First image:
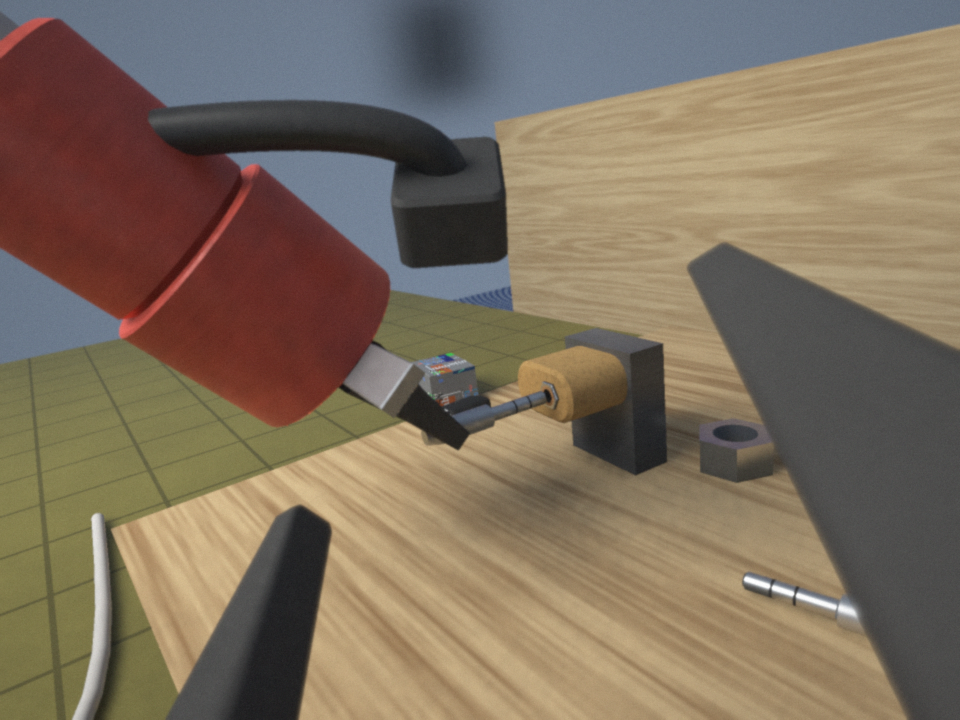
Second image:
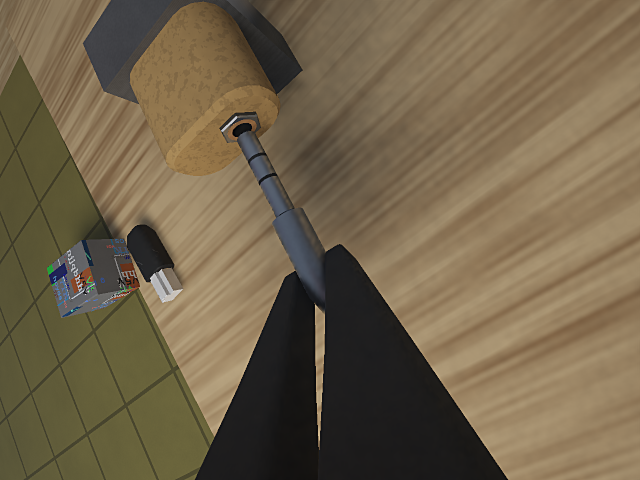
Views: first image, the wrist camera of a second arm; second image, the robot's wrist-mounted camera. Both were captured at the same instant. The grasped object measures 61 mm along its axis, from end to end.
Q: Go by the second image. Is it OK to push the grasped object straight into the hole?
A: Yes. It's lined up and straight, so slide it straight in.
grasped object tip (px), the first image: x=543, y=396
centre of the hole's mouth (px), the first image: x=547, y=395
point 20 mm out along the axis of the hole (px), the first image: x=511, y=407
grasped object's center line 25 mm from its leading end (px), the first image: x=498, y=412
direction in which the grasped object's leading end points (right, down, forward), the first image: [0.86, -0.25, 0.44]
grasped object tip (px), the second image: x=245, y=135
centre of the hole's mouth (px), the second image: x=242, y=130
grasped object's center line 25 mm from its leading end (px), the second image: x=280, y=202
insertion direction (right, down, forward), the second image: [-0.46, -0.87, 0.18]
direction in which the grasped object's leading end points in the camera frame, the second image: [-0.46, -0.87, 0.16]
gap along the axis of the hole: 0.0021 m
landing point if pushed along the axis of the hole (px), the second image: x=242, y=129
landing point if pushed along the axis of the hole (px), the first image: x=547, y=395
